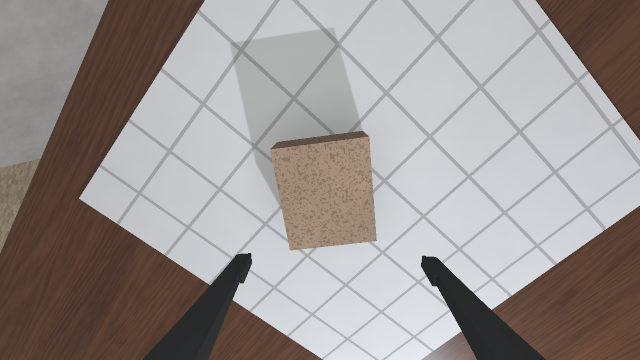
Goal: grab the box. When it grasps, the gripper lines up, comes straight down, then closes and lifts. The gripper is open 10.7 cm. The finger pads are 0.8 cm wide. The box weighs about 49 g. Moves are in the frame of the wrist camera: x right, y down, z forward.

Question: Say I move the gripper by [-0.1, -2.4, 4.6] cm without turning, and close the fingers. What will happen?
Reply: It's held firmly, and lifts cleanly.

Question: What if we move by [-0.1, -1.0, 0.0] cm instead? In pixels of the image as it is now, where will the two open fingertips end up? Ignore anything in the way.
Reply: [250, 241] and [419, 244]

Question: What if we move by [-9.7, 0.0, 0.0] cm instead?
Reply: [99, 258] and [267, 260]

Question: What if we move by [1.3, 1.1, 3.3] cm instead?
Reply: [280, 258] and [421, 260]

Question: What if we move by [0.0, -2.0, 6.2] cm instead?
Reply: [270, 213] and [393, 214]
